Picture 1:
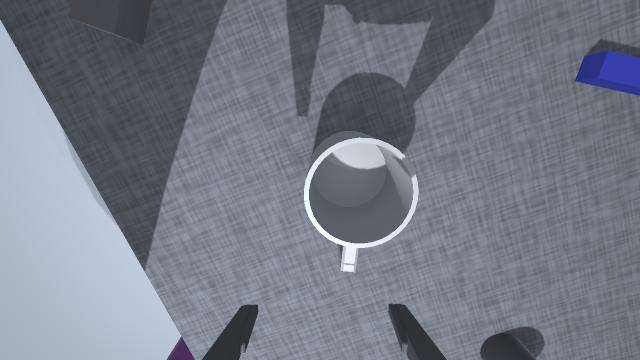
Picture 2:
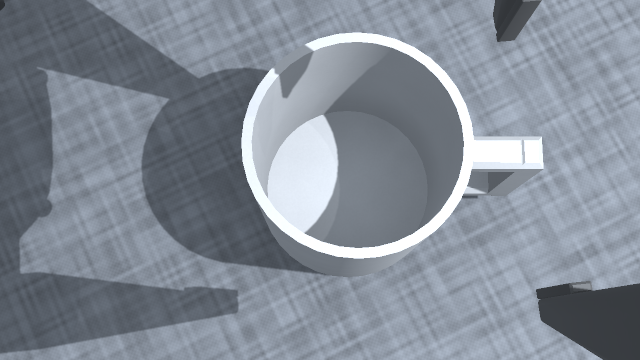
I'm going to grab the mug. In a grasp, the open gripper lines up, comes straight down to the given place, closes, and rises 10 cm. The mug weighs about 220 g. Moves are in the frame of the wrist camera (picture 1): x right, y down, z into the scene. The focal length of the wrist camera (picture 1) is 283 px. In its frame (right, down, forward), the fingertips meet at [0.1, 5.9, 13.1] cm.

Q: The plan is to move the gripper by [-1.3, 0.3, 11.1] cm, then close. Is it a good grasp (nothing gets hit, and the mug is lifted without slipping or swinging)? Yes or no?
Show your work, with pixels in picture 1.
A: Open fingertips: [272, 252] and [342, 252]
Their height above the table: 5.4 cm
Way in: a finger hits the mug at [344, 264].
Answer: No
